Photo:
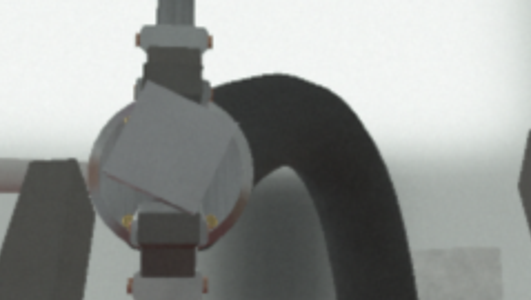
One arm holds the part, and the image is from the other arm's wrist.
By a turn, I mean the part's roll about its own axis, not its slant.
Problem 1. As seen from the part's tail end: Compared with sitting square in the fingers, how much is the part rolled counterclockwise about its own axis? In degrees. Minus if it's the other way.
24
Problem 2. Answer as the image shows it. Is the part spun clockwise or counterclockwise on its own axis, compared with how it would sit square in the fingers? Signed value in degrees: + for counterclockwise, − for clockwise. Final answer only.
-24
